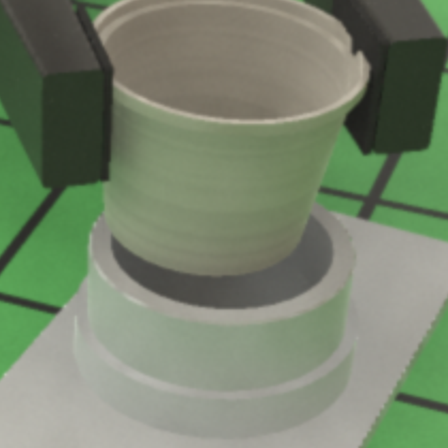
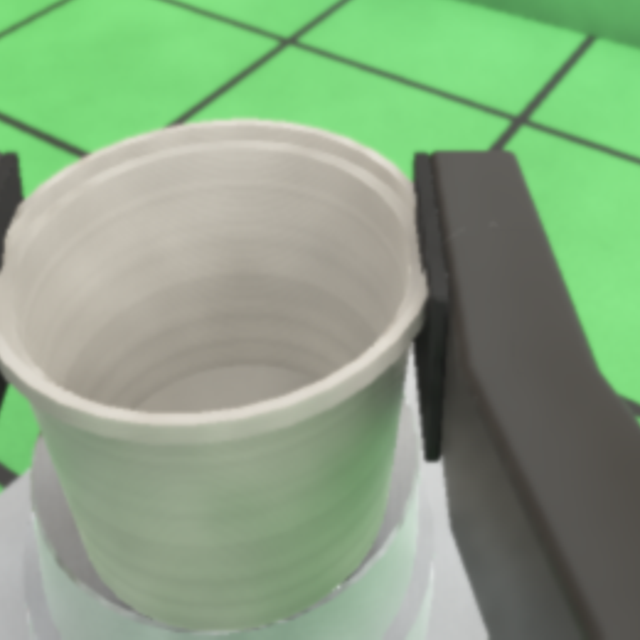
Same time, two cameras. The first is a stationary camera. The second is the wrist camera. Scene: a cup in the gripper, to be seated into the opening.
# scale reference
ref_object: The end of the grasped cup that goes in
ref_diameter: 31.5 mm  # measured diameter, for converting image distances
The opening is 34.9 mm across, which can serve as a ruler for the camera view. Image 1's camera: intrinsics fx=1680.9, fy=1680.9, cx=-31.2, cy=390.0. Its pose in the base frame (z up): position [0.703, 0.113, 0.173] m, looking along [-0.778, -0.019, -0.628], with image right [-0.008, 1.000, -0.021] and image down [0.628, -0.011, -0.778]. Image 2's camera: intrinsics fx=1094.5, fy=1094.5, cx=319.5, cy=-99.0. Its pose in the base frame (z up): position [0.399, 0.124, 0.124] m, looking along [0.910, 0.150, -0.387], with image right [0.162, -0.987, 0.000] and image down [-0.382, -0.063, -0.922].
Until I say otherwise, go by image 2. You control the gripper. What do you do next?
Tilt the cup's top 3 degrees right, pivoting on its lower end. Shift the cup 6.3 mm away from the camera. Then guide it straight in.
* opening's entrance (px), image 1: [221, 244]
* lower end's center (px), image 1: [203, 217]
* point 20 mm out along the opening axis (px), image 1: [231, 133]
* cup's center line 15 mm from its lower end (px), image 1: [214, 136]
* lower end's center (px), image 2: [235, 481]
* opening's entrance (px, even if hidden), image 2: [227, 439]
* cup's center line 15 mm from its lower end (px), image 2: [224, 367]
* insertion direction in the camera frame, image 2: [0.00, 0.92, 0.39]
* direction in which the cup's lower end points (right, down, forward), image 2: [0.05, 0.93, 0.36]
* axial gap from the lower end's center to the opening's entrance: 1.2 mm
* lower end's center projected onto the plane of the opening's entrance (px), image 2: [235, 489]
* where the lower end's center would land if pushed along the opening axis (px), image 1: [202, 223]

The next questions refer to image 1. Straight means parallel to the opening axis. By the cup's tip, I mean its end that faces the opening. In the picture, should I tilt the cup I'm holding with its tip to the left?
No

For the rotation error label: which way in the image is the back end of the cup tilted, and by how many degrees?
Right, 3°

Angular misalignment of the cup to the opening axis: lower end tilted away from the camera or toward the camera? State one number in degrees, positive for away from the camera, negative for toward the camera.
1
